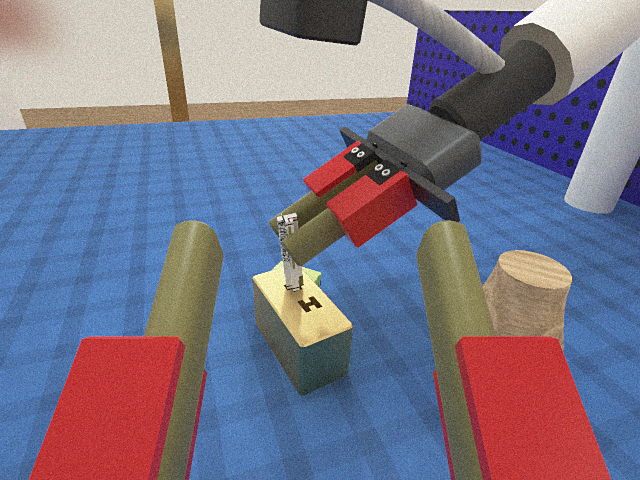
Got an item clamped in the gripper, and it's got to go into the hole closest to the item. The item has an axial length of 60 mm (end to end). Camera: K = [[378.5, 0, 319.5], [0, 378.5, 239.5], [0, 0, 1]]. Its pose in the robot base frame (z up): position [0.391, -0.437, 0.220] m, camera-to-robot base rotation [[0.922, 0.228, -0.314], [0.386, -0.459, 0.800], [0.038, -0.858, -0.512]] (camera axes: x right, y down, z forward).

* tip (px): [294, 284]
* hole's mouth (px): [294, 285]
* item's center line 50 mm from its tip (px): [288, 229]
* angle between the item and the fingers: 66 degrees
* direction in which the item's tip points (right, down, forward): [0.04, 0.80, 0.60]
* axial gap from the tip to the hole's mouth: 1.4 mm
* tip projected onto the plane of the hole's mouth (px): [294, 286]
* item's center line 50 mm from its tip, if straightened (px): [294, 225]
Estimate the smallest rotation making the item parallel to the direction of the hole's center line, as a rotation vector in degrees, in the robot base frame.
[-8, 2, 0]
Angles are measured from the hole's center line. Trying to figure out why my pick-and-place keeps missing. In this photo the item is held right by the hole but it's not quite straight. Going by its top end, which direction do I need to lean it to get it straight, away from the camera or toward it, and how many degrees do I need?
Away from the camera, 6°
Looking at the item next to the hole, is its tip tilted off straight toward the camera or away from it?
Its tip is tilted off away from the camera.
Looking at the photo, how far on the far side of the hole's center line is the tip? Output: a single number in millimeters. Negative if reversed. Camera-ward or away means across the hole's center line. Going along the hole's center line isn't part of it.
-1.4
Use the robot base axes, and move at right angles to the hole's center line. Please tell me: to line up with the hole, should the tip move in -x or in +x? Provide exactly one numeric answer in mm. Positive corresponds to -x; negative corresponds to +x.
1.0
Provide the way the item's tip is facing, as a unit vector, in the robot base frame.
[0.03, 0.13, -0.99]
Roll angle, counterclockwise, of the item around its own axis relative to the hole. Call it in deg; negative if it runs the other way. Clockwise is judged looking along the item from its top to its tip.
-14
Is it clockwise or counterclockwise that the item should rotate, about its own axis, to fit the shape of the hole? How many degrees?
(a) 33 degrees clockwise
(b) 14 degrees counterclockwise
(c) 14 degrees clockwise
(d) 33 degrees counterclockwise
b
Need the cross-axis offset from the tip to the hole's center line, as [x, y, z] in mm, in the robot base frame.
[-1.0, 1.1, 0.0]
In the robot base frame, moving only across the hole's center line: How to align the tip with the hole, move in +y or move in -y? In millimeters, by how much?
+y, 1.1 mm
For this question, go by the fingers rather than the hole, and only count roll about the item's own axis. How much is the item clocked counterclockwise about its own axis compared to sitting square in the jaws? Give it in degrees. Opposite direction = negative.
-8
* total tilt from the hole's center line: 8 degrees
